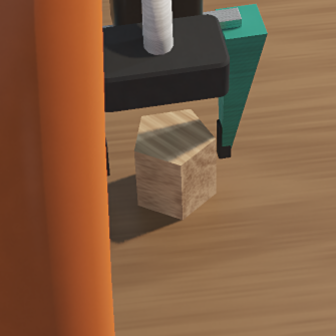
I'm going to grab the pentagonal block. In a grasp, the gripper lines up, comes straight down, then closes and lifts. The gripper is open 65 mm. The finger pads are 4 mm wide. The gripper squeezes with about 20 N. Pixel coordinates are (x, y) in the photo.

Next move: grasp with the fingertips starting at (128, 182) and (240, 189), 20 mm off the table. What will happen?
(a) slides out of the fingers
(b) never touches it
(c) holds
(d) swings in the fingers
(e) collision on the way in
c
